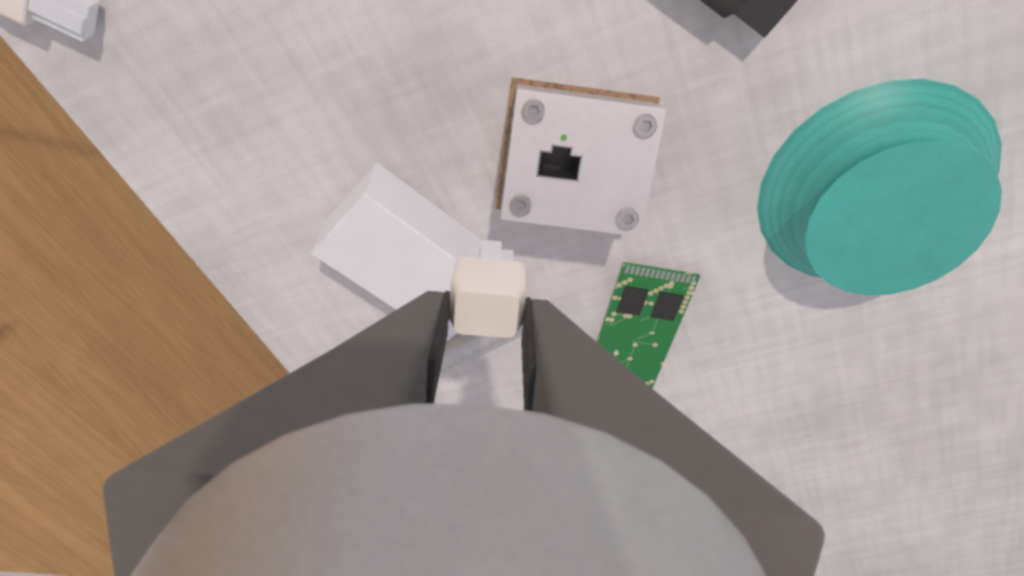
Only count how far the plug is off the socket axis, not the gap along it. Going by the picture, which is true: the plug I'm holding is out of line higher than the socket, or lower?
lower
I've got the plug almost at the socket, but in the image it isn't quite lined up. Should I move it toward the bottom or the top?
top
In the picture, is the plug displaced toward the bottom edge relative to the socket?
Yes
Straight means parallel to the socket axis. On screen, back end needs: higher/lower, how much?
Higher, 4°
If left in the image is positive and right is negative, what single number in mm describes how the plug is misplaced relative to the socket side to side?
+20.3 mm
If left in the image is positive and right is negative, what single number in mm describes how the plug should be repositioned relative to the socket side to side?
-20.3 mm
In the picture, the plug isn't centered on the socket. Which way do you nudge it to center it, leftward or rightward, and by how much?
Rightward, 20.3 mm
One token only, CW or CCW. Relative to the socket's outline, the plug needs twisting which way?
CW
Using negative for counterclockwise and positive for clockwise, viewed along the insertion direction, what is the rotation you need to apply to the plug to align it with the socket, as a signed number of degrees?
+3°
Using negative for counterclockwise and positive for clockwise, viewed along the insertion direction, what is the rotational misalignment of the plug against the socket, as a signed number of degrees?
-3°
